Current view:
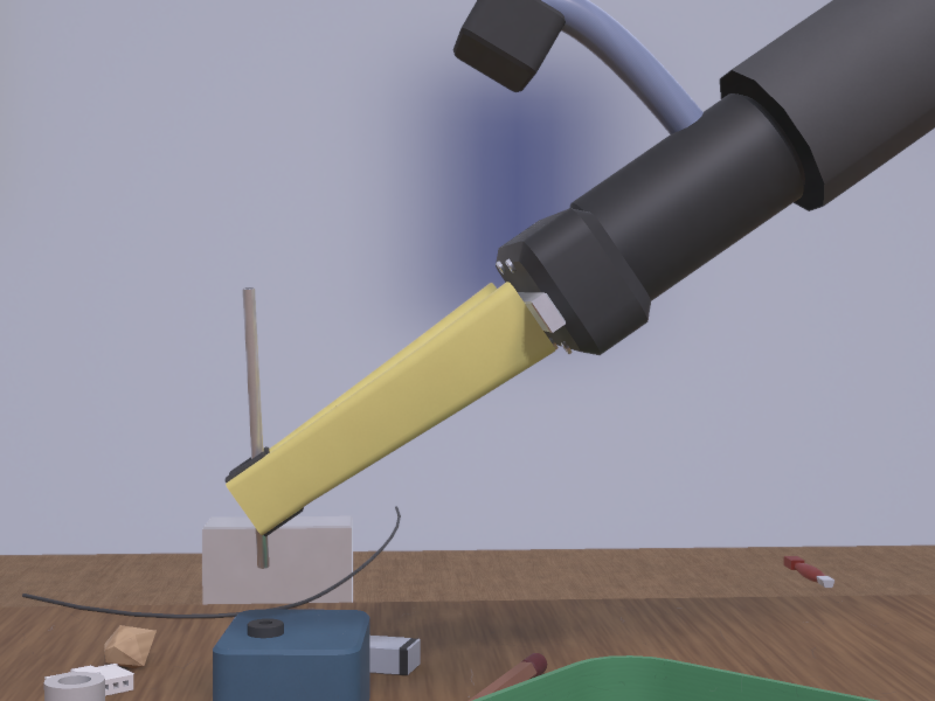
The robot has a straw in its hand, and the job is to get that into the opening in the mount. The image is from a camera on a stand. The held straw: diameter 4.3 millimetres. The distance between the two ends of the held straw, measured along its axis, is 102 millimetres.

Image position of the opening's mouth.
x=265, y=622

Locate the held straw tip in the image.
x=263, y=566

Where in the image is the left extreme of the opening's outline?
x=258, y=622

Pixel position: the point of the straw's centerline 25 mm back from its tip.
x=260, y=500

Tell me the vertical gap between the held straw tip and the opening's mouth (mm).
20.8 mm

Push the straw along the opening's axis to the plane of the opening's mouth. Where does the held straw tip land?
x=263, y=623

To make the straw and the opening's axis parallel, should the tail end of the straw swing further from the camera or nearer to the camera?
further

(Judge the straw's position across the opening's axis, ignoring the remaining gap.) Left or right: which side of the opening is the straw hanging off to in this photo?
left

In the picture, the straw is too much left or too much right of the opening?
Too much left

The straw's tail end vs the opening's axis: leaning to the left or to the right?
left

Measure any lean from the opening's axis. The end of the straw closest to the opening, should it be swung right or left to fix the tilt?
It should be swung left.

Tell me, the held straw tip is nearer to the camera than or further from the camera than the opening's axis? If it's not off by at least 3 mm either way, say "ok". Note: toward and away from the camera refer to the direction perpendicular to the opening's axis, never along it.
ok
